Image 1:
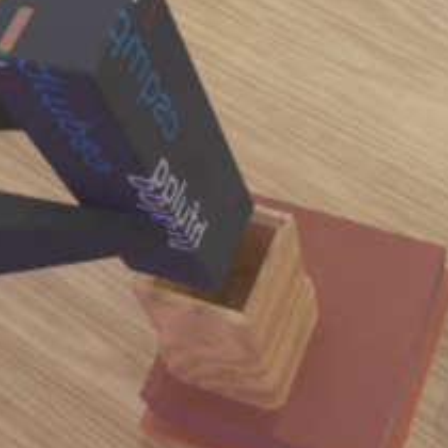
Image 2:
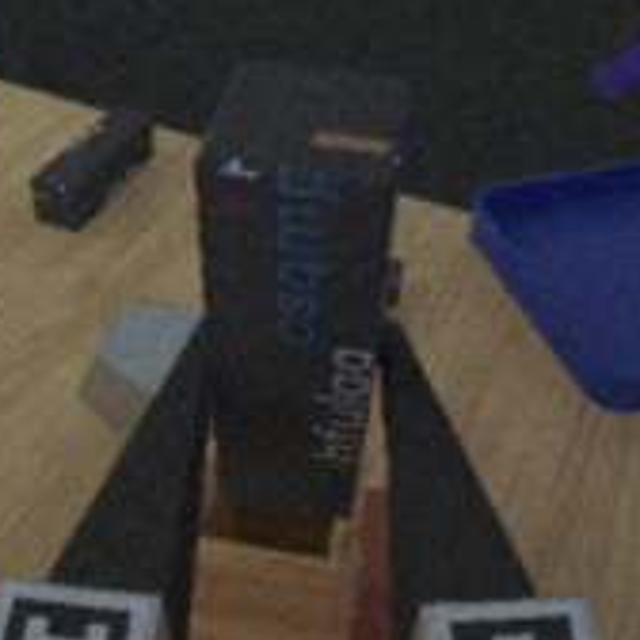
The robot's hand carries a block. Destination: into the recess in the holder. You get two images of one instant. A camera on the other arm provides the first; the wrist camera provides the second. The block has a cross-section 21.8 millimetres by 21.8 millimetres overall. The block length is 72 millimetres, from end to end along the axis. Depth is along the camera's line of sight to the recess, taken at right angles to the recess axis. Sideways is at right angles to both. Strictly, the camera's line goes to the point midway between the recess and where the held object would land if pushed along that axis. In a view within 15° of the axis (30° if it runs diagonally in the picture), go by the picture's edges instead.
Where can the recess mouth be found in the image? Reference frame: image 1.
(213, 252)

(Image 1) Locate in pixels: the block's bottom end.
(192, 239)

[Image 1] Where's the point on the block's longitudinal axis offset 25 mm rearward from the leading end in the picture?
(156, 176)

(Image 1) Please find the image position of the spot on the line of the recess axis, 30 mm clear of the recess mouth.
(188, 184)

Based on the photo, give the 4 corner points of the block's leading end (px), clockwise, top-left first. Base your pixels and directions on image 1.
(169, 190), (252, 209), (218, 291), (132, 269)

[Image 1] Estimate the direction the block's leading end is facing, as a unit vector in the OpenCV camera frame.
[0.17, 0.43, 0.89]

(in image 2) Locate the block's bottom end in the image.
(296, 459)

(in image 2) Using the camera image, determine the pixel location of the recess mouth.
(276, 492)

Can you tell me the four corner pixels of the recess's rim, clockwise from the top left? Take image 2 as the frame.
(231, 436), (348, 456), (328, 553), (198, 529)

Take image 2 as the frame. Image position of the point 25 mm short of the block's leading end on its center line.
(300, 370)

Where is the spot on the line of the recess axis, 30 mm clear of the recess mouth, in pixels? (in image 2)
(278, 382)

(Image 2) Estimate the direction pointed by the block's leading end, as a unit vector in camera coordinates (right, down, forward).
[-0.03, 0.83, 0.56]

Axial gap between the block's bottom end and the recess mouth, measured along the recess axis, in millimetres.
12.5 mm

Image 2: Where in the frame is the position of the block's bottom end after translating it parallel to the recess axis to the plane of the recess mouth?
(295, 500)

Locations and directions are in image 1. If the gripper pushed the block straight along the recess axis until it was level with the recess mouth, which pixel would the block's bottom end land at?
(202, 265)

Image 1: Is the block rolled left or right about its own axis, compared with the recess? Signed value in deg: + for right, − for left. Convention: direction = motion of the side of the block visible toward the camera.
+1

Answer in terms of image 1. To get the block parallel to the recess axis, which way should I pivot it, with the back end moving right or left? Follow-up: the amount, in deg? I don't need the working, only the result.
5° right

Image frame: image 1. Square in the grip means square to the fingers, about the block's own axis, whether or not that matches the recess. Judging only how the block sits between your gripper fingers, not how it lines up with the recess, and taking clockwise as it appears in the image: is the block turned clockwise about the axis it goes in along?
Yes

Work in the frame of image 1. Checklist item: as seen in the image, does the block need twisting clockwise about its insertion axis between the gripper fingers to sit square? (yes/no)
No

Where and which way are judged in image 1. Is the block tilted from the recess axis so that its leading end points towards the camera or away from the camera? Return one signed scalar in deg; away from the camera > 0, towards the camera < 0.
-3

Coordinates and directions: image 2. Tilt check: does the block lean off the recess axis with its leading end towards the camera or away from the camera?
away
